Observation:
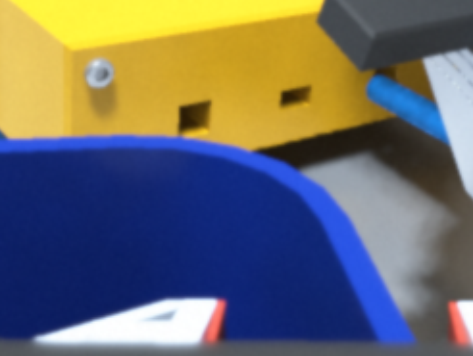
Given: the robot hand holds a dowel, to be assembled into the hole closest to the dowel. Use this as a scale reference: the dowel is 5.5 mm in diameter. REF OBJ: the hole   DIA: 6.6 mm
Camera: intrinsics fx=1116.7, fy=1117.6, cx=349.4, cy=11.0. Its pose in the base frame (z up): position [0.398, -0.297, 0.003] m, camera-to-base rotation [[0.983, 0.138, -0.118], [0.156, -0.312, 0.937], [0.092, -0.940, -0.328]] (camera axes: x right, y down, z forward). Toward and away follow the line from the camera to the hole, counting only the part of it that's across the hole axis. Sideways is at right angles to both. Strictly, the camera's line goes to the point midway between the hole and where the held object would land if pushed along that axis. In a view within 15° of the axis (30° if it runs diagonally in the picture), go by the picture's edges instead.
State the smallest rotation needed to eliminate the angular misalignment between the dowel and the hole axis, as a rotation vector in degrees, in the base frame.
[2, 2, 2]
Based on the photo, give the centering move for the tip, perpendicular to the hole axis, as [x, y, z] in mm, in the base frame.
[2.9, 3.0, 0.0]
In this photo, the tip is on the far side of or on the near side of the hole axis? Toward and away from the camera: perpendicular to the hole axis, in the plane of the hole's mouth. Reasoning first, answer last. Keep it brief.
Tip at (377, 88), hole at (384, 79)
Gap along the axis ≈ 2.8 mm
Pushed straight in, it lands at (368, 82)
Its miss has a component of 12.4 px to the near side
Scale that way ≈ 3.51 px/mm
Offset = 12.4 / 3.51 = 3.5 mm
Final answer: Near side
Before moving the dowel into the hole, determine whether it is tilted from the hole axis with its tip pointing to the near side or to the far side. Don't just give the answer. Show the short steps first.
If it were straight, the dowel would be seen about 46° from end-on
It's seen about 42° from end-on
Its tail end leans 46 - 42 = 4° to the near side, so its tip points to the far side
Final answer: Far side
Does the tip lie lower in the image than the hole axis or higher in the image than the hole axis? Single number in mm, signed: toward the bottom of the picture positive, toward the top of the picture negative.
+2.3
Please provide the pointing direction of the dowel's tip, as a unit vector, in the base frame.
[-0.69, 0.72, -0.05]
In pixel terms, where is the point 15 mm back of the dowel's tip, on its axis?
(425, 114)
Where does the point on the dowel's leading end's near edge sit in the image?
(368, 83)
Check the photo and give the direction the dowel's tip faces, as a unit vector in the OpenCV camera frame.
[-0.57, -0.27, 0.77]
